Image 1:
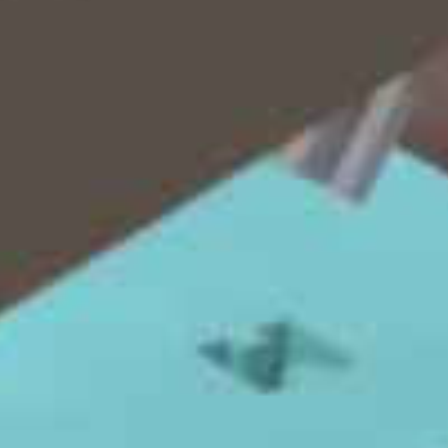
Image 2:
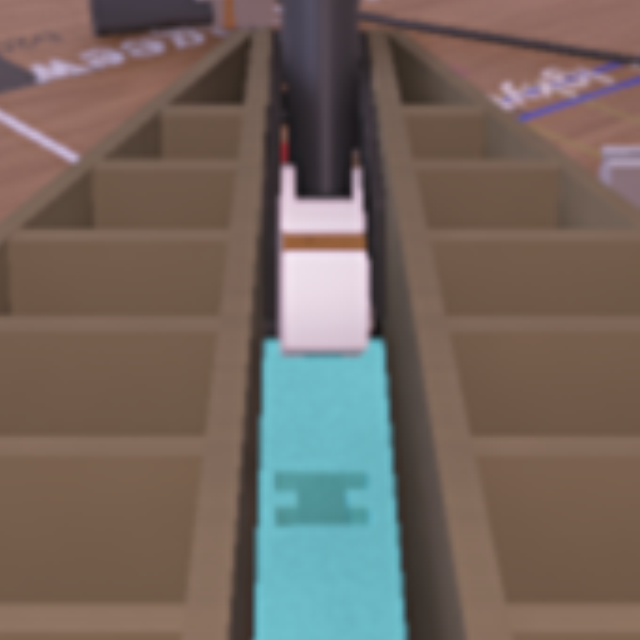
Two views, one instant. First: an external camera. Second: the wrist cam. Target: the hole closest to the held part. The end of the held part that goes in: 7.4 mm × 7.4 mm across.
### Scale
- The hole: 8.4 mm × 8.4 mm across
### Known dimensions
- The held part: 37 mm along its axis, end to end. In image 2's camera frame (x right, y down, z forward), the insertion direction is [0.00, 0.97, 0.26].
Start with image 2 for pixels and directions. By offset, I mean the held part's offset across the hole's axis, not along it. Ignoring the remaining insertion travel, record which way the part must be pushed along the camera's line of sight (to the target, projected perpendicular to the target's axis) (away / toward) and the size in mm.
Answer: Toward, 1 mm
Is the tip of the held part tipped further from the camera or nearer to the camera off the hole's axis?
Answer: nearer
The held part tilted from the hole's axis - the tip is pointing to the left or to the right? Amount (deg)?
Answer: 1° right
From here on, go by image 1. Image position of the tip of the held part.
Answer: (295, 172)
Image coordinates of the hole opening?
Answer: (277, 354)
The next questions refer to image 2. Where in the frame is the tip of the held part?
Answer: (323, 354)
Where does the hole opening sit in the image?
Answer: (322, 497)
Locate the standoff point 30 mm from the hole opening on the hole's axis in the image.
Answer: (323, 192)
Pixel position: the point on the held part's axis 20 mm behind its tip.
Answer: (321, 134)
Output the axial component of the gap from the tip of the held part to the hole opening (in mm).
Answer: 14
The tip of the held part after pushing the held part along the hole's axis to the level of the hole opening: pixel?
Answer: (322, 489)
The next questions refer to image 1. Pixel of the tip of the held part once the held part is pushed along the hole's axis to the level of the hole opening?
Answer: (292, 349)
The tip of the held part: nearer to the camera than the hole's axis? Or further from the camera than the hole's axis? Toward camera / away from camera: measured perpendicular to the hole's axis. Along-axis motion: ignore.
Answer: further
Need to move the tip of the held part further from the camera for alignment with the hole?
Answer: no
